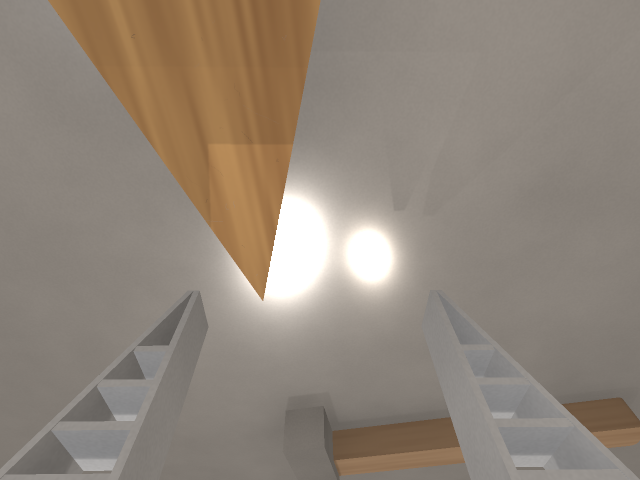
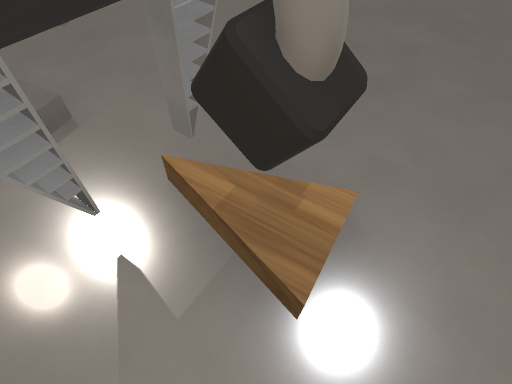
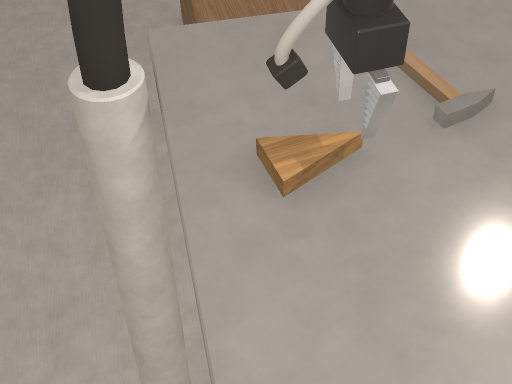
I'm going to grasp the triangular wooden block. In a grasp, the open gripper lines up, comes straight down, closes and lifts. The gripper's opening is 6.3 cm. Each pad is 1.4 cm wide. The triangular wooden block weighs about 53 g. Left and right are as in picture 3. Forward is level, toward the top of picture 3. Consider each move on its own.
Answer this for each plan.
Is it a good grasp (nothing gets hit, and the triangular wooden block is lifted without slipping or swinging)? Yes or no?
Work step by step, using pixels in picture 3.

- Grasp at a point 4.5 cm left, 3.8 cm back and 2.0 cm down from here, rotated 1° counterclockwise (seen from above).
Open fingertips: [304, 137] and [325, 175]
Their height above the table: 1.0 cm
Way in: clear.
The fingers overlap it by 1.3 cm from their tips.
Width at the pads: 4.2 cm
Once gripped, the pads press on it about 20° from head-on.
Weight: about 53 g
Center of mass: [301, 157], 1.5 cm horizontally from the middle of where it's gripped
The pads can hold that.
Answer: Yes

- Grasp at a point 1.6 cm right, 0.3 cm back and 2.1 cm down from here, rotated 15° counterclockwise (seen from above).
Open fingertips: [351, 118] and [387, 150]
Their height above the table: 0.8 cm
Way in: clear.
Between the pads: nothing. They close 0.6 cm to the side of it.
Answer: No

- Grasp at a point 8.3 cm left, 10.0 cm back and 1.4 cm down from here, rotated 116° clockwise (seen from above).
Open fingertips: [248, 191] and [312, 197]
Their height above the table: 1.5 cm
Way in: clear.
Between the pads: nothing. They close 0.4 cm to the side of it.
Answer: No
